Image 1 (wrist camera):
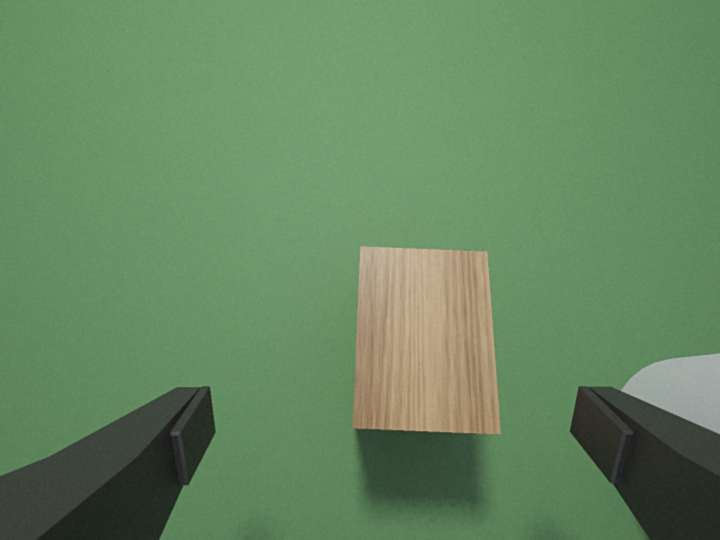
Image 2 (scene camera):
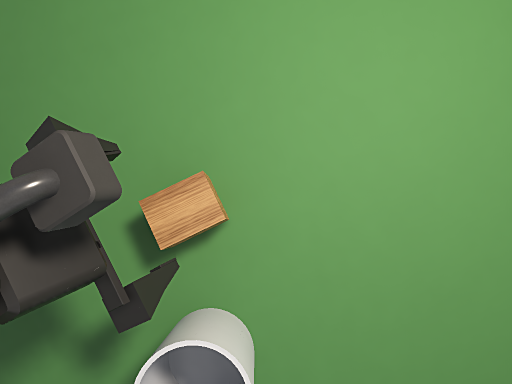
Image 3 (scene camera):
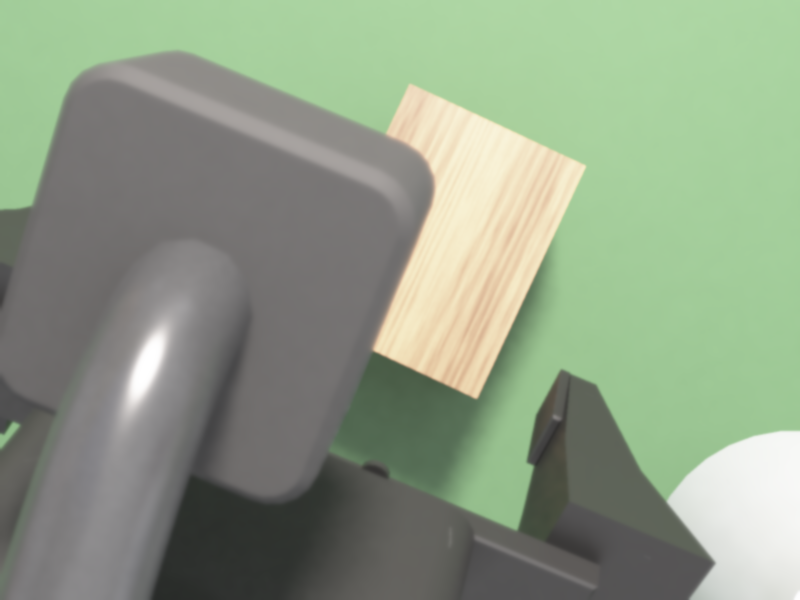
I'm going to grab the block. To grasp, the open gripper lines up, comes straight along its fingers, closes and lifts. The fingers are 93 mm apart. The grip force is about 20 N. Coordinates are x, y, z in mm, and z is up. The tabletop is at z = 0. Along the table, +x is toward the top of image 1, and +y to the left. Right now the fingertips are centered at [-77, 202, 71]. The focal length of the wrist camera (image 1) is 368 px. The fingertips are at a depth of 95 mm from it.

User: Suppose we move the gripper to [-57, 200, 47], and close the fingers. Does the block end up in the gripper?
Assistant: Yes.

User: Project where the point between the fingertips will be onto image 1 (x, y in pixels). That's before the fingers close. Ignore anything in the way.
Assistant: [388, 340]

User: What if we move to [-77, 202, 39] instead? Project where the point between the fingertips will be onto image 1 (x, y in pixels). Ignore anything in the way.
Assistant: [385, 404]

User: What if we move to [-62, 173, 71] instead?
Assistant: [499, 349]

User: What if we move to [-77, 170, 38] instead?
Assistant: [475, 404]

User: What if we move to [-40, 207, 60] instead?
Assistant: [370, 282]

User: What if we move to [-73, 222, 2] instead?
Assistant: [330, 393]

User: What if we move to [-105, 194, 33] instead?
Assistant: [408, 494]

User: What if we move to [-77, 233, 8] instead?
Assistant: [304, 402]
